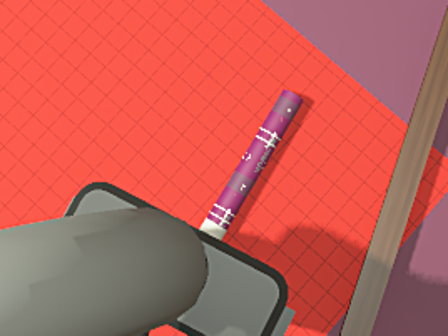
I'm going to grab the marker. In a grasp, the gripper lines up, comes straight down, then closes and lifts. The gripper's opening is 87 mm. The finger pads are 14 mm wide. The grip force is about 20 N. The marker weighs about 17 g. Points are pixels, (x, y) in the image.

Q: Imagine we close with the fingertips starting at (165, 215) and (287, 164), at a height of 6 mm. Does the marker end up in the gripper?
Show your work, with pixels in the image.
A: Way in: clear.
The fingers overlap it by 10 mm from their tips.
Width at the pads: 39 mm
Once gripped, the pads press on it head-on.
Weight: about 17 g
Center of mass: (239, 185), 2 mm horizontally from the middle of where it's gripped
The pads can hold that.
Answer: Yes
